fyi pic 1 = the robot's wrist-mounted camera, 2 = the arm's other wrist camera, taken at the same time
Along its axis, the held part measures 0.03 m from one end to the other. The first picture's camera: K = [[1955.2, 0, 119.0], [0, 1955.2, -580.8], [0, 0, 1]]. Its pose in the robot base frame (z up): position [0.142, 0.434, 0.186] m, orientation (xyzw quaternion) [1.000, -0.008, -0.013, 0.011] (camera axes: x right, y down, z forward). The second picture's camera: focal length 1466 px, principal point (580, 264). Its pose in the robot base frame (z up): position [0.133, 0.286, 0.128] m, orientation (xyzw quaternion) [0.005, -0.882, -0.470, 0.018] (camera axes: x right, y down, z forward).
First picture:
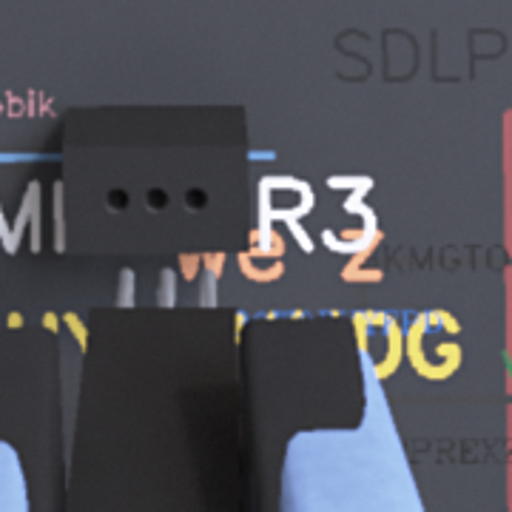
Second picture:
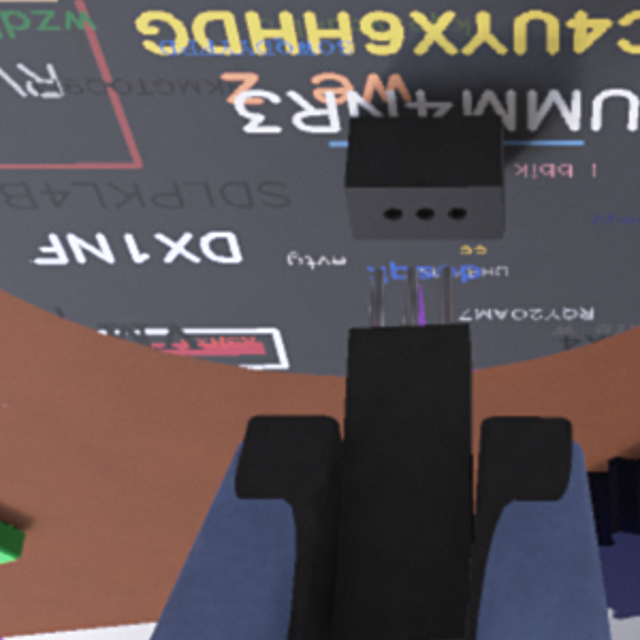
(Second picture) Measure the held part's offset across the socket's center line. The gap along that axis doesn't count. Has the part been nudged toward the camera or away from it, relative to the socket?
Toward it

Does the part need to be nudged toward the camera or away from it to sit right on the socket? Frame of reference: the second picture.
Away from it

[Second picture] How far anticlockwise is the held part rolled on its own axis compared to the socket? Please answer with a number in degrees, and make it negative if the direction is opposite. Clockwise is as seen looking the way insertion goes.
1

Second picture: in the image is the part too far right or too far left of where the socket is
too far left

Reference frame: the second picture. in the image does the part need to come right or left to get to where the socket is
right

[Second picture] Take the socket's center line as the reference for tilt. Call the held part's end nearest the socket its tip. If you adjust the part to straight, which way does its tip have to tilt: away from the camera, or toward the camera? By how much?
Toward the camera, 5 degrees

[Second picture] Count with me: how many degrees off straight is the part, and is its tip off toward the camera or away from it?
5 degrees, away from the camera.

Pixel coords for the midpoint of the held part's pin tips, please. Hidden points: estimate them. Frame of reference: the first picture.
(167, 276)

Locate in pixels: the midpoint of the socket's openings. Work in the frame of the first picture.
(156, 200)

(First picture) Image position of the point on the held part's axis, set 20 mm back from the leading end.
(156, 486)

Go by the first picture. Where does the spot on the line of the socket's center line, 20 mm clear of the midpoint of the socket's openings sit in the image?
(153, 353)

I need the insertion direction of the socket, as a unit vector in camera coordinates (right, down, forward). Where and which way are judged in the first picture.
[0.03, -0.02, 1.00]

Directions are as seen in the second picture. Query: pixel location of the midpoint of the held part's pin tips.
(412, 271)

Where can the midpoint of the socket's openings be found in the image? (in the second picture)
(426, 214)

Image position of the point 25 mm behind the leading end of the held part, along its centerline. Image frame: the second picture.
(406, 573)

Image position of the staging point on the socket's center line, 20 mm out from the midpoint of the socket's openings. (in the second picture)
(417, 441)

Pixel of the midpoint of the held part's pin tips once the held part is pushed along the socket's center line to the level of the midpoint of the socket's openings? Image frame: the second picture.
(415, 200)

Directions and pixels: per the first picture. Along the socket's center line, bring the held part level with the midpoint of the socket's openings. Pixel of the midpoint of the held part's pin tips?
(167, 229)

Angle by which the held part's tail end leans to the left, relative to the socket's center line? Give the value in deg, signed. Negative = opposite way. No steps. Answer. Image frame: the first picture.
1

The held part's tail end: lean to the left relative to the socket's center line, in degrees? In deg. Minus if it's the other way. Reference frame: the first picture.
1
